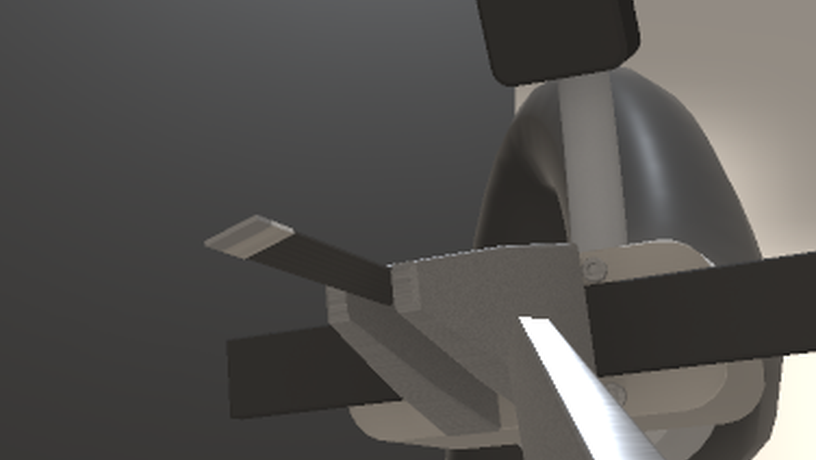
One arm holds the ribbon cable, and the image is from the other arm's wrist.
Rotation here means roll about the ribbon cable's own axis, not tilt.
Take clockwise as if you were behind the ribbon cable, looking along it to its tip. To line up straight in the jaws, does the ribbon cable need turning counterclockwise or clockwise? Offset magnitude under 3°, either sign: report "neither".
Counterclockwise

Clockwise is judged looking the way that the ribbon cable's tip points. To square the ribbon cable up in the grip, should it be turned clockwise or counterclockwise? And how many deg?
Counterclockwise, 15°

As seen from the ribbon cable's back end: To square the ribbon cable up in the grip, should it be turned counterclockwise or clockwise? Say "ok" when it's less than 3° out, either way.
Counterclockwise

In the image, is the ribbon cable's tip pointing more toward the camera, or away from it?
Toward

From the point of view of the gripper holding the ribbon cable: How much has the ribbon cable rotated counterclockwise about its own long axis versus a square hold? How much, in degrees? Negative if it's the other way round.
-15
